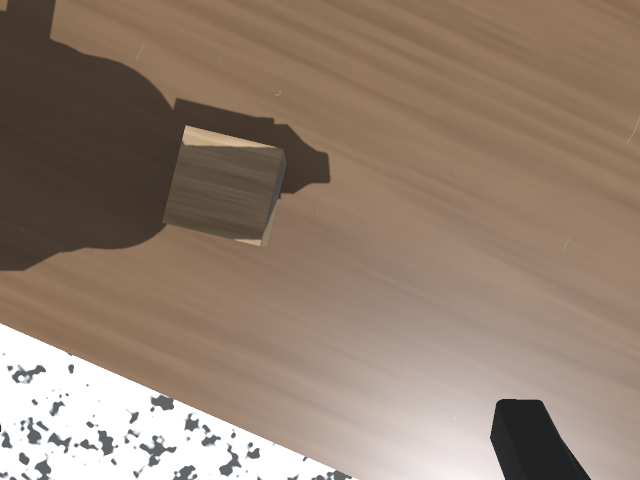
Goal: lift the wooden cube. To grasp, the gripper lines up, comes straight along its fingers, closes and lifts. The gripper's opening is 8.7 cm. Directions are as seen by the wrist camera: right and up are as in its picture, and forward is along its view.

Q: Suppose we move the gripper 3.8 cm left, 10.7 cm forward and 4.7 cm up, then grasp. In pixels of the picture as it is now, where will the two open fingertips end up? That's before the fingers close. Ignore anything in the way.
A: [49, 189] and [300, 195]

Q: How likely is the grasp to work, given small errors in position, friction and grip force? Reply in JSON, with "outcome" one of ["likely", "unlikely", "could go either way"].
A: {"outcome": "likely"}
